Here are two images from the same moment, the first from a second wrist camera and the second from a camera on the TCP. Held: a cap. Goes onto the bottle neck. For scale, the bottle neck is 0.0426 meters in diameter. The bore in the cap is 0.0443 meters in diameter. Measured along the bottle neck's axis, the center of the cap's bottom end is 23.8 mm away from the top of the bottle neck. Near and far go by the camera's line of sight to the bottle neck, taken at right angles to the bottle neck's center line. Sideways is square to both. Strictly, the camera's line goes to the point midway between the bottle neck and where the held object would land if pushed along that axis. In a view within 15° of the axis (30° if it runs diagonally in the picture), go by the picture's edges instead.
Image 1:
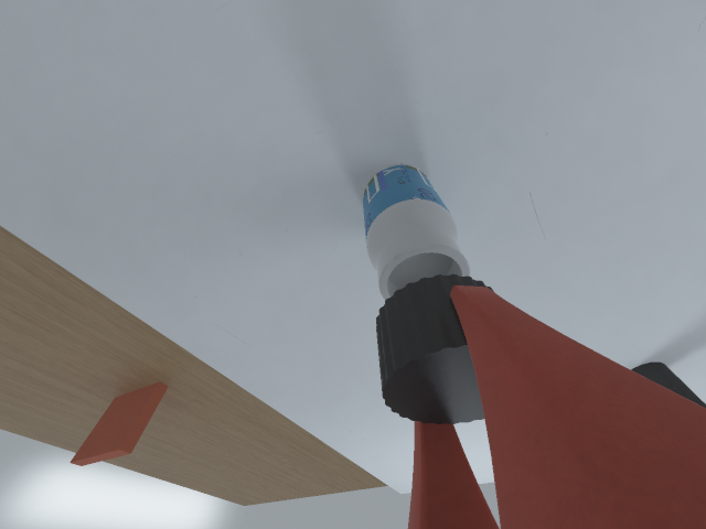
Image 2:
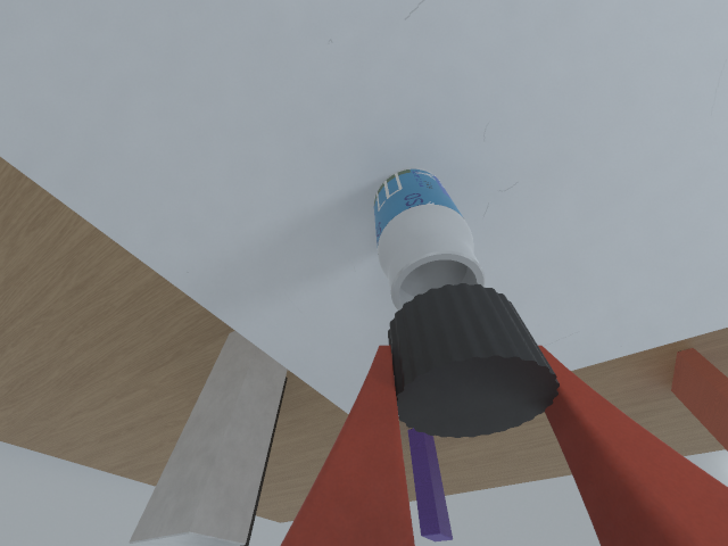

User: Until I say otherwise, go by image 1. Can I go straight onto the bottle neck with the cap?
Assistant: Yes. It's lined up and straight, so push it straight on.
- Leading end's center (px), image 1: (436, 321)
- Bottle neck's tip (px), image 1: (424, 283)
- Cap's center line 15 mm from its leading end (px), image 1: (446, 352)
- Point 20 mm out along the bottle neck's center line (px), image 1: (434, 314)
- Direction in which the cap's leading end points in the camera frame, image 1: [0.00, -0.63, 0.78]
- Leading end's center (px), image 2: (449, 331)
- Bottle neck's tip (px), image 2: (437, 291)
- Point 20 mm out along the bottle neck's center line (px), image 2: (448, 323)
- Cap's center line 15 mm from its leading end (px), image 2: (460, 364)
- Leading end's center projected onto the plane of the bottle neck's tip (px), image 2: (437, 291)
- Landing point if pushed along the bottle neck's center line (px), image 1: (423, 282)
